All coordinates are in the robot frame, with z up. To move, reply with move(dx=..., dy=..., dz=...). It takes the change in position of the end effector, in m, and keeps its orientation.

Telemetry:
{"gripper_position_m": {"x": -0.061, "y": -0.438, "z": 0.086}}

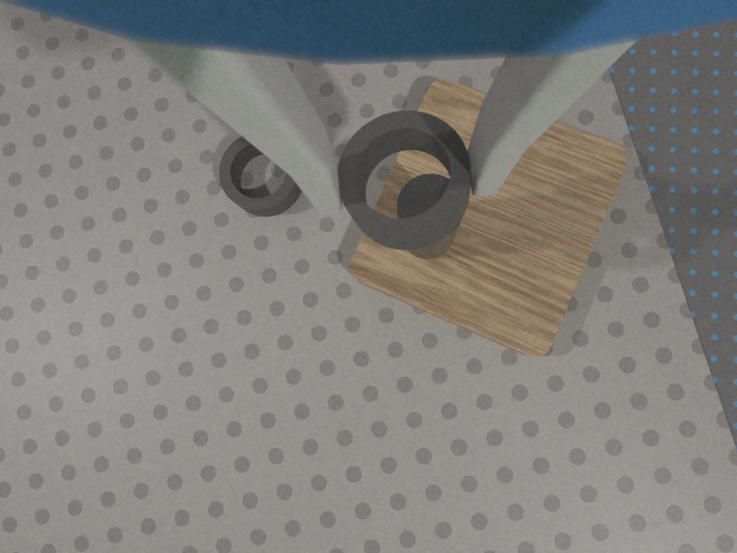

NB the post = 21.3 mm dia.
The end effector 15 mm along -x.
move(dx=-0.015, dy=0.000, dz=0.000)
